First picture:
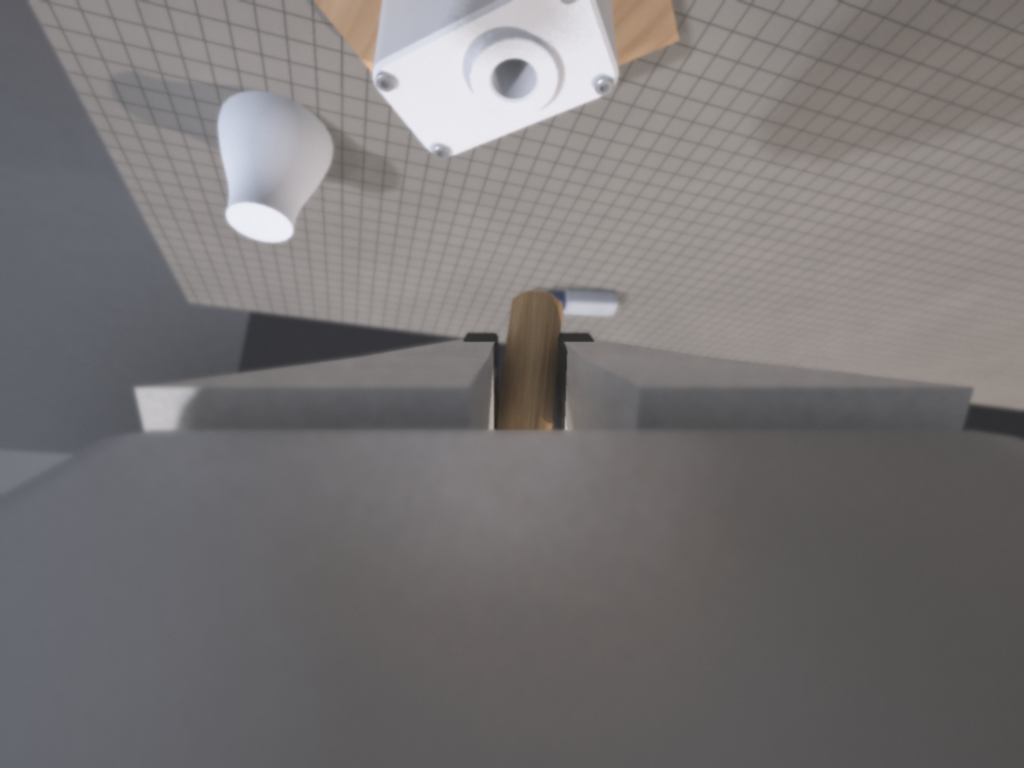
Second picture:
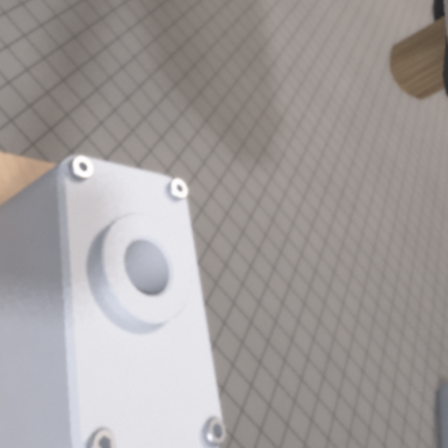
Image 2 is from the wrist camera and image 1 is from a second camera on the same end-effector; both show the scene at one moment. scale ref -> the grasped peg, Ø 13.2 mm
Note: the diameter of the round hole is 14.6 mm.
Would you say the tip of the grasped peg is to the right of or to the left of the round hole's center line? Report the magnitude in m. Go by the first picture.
0.0060 m right
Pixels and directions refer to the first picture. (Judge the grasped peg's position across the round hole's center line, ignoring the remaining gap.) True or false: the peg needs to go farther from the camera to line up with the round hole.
True
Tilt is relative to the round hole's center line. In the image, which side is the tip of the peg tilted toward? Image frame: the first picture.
Right
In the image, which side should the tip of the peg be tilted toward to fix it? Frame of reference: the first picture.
Left
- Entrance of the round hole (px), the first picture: (514, 81)
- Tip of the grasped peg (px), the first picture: (537, 299)
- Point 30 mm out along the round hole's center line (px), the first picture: (514, 153)
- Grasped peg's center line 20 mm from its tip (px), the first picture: (529, 370)
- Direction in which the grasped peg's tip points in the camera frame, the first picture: [0.11, -0.92, 0.38]
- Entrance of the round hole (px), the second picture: (149, 265)
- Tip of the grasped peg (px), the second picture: (402, 75)
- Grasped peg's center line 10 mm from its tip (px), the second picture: (441, 54)
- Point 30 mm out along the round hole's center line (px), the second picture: (235, 215)
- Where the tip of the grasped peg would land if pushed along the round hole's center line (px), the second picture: (139, 236)
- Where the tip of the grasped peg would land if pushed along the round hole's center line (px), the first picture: (533, 66)
